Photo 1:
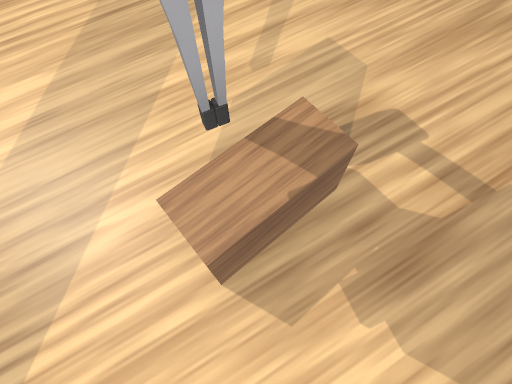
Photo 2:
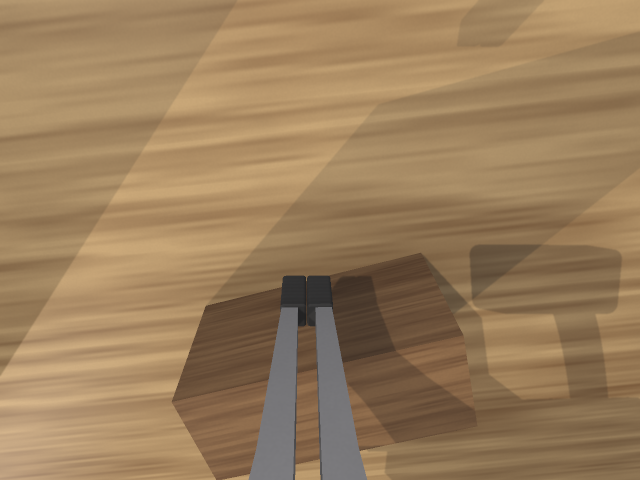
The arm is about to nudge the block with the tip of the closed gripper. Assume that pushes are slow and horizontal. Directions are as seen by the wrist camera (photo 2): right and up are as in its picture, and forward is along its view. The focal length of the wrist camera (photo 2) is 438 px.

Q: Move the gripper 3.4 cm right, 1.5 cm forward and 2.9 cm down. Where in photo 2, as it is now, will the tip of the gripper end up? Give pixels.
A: (408, 366)

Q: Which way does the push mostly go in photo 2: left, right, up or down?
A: right

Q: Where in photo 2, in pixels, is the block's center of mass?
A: (325, 359)

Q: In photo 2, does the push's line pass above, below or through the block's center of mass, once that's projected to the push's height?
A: Above it

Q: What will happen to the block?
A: It slides, and turns clockwise by about 25° (seen from above).

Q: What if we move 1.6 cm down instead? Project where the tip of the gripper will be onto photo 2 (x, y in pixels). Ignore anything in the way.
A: (305, 336)

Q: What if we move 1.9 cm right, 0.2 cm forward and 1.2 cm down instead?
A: (369, 322)

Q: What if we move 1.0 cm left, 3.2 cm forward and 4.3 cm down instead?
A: (281, 389)

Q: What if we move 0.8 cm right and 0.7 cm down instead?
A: (333, 307)
